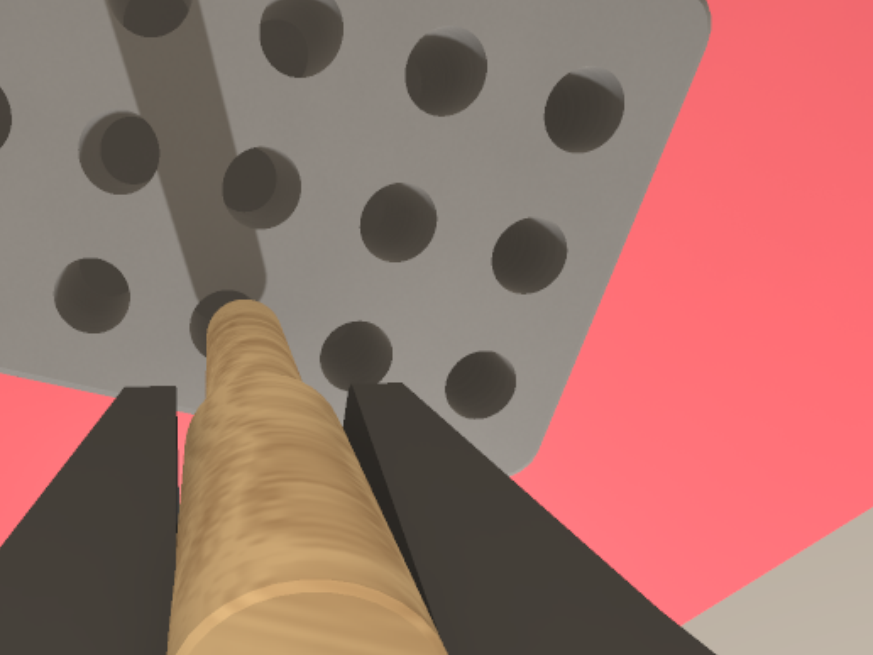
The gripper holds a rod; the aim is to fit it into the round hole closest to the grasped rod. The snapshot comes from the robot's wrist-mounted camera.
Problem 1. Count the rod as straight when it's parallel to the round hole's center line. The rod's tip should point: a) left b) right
a
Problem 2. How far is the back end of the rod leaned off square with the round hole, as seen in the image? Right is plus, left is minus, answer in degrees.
-2.0°
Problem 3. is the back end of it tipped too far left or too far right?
left
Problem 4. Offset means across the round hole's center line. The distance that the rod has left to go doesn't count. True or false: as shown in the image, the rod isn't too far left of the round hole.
True
